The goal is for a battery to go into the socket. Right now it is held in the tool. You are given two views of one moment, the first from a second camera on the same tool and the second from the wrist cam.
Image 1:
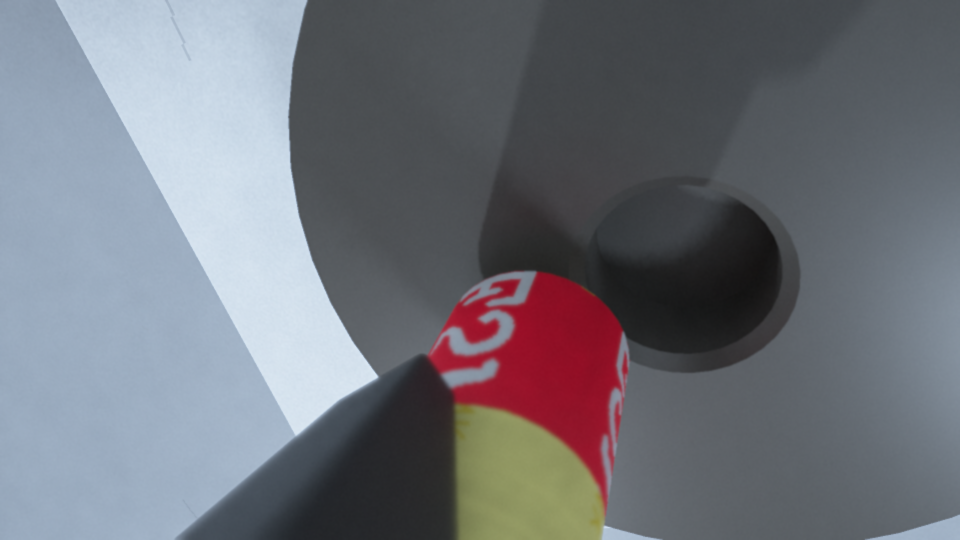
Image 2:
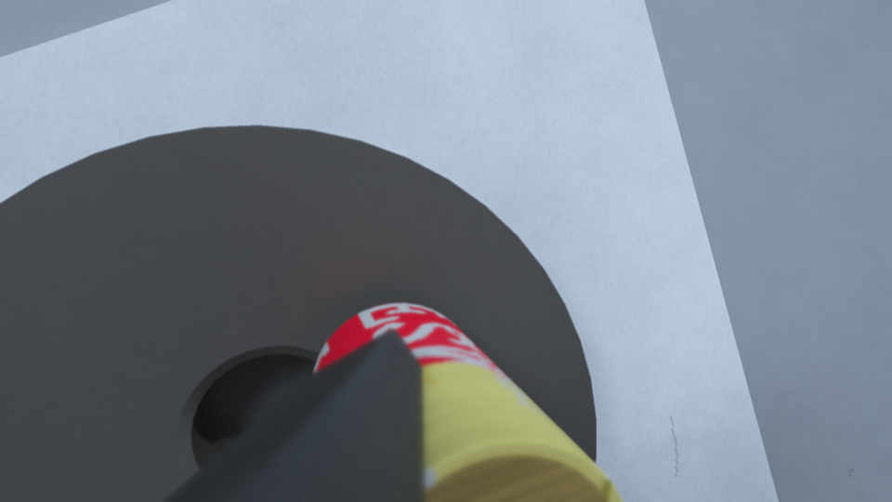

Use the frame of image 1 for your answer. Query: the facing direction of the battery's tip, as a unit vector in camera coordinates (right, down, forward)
[0.26, -0.47, 0.84]

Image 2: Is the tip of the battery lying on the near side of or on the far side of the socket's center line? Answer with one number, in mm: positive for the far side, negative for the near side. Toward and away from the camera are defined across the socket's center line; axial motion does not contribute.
-5.7

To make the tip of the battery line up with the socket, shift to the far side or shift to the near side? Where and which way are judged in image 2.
far side

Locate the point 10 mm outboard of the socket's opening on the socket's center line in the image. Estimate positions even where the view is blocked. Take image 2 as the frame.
x=278, y=465

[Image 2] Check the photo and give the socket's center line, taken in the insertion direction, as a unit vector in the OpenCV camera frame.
[-0.26, -0.17, 0.95]

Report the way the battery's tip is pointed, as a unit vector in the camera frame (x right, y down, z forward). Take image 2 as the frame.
[-0.26, -0.17, 0.95]

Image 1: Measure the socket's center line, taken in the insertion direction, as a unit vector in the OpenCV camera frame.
[0.26, -0.47, 0.84]

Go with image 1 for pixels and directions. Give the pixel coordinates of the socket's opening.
x=679, y=281

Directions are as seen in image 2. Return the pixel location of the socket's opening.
x=277, y=437

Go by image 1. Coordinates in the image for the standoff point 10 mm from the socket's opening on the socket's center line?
x=677, y=319

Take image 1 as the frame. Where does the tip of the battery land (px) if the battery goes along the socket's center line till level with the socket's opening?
x=545, y=323

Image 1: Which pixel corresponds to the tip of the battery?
x=535, y=351

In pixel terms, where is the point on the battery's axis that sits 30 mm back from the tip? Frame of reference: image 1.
x=481, y=508

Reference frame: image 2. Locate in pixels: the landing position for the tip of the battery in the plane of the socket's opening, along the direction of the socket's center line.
x=387, y=368

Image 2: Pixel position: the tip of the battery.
x=395, y=383
